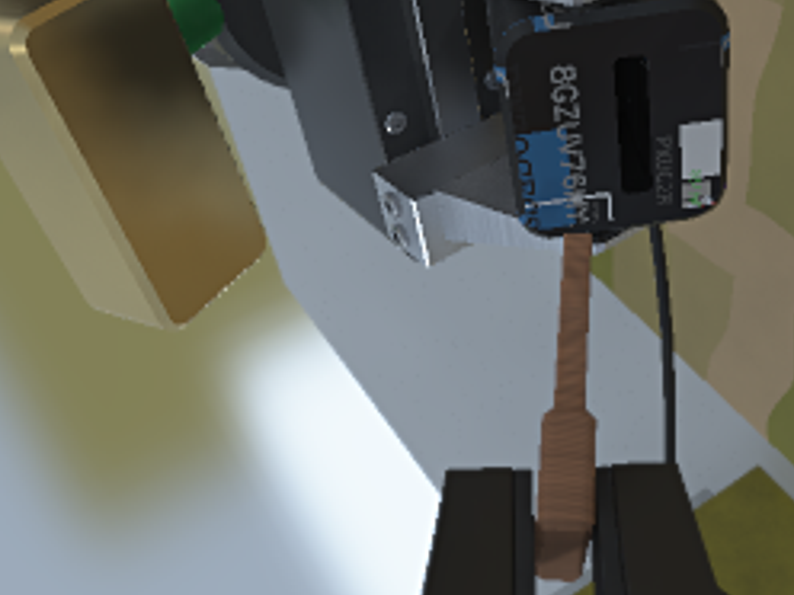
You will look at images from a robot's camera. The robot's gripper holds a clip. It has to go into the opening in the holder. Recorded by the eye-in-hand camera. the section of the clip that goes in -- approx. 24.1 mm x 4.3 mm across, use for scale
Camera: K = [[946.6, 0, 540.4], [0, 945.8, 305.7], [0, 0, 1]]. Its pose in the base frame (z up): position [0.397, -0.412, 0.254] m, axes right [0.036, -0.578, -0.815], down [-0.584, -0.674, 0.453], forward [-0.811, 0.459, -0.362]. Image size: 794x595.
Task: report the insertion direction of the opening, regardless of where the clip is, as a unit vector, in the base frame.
[-0.27, 0.83, -0.48]

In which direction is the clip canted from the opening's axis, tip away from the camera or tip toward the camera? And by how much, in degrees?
toward, 19°

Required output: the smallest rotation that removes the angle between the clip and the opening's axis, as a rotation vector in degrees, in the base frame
[8, 13, 18]

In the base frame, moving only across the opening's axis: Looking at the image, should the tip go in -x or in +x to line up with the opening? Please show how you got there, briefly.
Move right ≈ 15.4 mm, along [0.27, -0.42, -0.87]
Move away from the camera ≈ -12.4 mm, along [-0.93, -0.36, -0.11]
x: 15.4 × 0.27 + -12.4 × -0.93 = 15.7 mm
Final answer: +x

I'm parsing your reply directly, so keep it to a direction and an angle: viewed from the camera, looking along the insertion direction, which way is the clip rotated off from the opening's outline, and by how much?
clockwise 7°

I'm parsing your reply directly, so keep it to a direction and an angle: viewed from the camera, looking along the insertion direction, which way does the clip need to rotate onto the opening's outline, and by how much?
counterclockwise 7°

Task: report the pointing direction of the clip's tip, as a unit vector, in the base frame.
[0.11, 0.78, -0.62]

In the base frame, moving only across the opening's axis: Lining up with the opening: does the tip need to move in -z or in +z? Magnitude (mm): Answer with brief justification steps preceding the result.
Move right ≈ 15.4 mm, along [0.27, -0.42, -0.87]
Move away from the camera ≈ -12.4 mm, along [-0.93, -0.36, -0.11]
z: 15.4 × -0.87 + -12.4 × -0.11 = -12.0 mm
Final answer: -z, 12.0 mm

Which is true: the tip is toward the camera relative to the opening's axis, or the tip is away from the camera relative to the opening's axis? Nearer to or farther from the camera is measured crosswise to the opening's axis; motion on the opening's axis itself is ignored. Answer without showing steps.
away

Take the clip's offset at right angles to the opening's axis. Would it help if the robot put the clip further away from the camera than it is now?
No

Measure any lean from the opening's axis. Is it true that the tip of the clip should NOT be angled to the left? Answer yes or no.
no

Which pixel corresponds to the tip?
[574, 271]

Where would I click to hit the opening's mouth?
[634, 128]

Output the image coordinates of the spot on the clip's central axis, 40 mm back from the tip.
[562, 515]

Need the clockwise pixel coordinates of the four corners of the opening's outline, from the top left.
[613, 58], [647, 53], [653, 190], [622, 195]

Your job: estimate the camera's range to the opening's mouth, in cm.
15.9 cm

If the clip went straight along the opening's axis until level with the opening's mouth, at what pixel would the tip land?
[562, 214]
